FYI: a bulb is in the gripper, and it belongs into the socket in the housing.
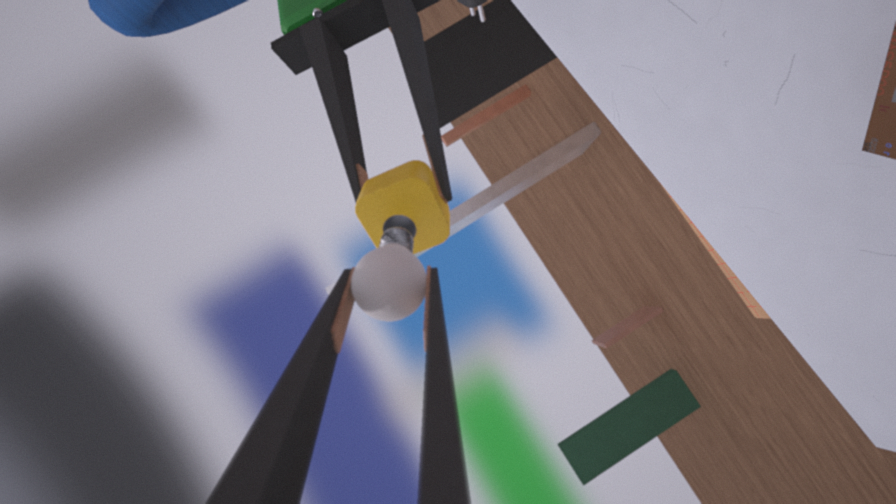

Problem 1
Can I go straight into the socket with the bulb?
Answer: Yes. It's lined up and straight, so slide it straight in.
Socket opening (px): [399, 229]
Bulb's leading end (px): [397, 240]
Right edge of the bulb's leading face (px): [413, 243]
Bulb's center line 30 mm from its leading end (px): [388, 291]
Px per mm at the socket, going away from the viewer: 2.3
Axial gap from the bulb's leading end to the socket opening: 8 mm
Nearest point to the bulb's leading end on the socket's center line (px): [397, 240]
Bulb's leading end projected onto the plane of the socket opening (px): [399, 229]
